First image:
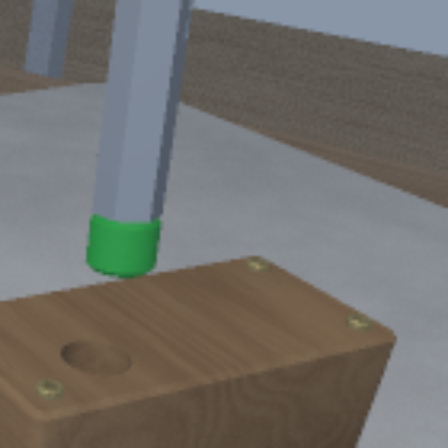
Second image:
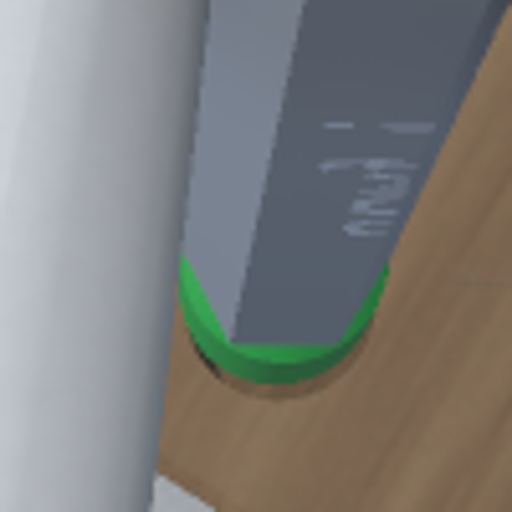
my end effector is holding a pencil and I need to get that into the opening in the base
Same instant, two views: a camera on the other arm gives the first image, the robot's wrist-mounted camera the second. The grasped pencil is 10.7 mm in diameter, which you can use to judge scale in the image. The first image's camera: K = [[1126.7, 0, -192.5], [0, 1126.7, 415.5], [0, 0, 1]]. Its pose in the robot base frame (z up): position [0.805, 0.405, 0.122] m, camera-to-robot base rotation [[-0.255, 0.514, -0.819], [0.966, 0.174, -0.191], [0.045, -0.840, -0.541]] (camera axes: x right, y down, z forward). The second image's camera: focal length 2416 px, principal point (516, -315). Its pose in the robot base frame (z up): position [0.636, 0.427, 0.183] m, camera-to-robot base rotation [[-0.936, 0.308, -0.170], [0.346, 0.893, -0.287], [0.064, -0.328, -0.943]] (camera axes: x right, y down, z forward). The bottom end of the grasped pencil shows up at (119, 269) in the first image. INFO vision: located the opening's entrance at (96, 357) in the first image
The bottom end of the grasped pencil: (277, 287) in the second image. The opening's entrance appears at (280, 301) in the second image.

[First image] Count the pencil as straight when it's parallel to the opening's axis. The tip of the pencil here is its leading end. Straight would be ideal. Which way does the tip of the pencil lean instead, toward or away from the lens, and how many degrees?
Toward the lens, 6.2°
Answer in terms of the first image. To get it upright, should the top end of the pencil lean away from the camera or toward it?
toward
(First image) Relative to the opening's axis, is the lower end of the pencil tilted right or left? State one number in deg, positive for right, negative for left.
4.3
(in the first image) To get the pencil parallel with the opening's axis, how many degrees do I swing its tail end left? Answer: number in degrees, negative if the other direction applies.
-4.3
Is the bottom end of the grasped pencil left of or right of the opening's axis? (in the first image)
Right
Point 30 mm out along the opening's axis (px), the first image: (132, 184)
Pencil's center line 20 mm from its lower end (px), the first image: (136, 140)
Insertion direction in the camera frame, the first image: [-0.04, 0.84, 0.54]
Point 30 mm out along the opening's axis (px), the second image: (263, 248)
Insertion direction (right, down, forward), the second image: [-0.06, 0.33, 0.94]
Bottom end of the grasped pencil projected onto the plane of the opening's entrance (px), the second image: (285, 311)
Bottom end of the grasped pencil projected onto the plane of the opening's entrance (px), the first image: (100, 358)
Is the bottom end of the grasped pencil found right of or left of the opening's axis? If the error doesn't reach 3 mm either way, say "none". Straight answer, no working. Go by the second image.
none
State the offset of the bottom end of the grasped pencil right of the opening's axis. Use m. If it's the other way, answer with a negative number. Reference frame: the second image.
0.000
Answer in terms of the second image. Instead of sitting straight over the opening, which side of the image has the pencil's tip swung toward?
Left
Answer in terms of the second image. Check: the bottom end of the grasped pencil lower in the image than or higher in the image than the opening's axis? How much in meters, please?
0.001 m lower
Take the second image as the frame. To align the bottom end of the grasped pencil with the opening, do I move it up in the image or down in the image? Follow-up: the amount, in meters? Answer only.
0.001 m up
